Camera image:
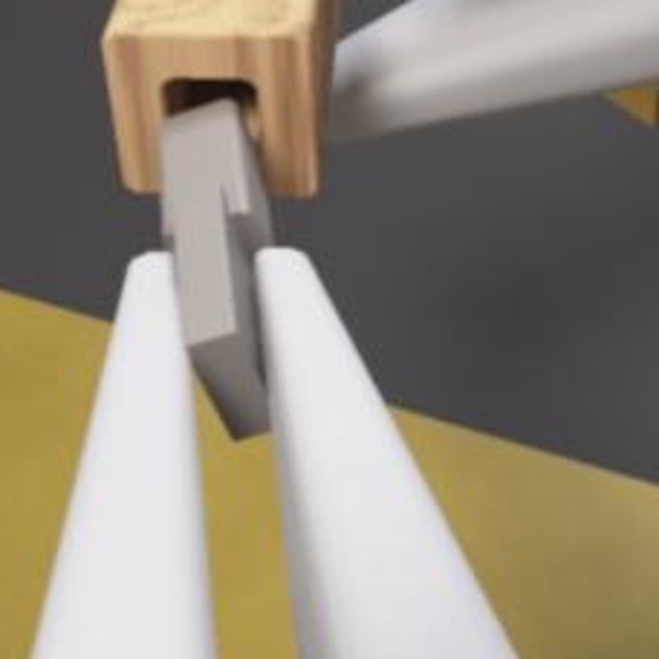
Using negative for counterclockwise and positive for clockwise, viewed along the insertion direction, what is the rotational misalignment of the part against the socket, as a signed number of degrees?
-15°

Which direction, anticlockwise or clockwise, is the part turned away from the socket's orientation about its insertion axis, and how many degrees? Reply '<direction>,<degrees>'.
anticlockwise,15

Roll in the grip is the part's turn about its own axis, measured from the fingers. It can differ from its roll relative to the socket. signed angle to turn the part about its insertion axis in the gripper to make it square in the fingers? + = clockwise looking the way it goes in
+21°

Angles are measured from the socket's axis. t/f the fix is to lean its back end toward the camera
false

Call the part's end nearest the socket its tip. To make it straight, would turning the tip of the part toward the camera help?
Yes

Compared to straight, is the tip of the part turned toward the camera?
No

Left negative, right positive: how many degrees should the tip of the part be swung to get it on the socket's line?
12°

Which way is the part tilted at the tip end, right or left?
Left

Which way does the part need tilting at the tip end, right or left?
Right
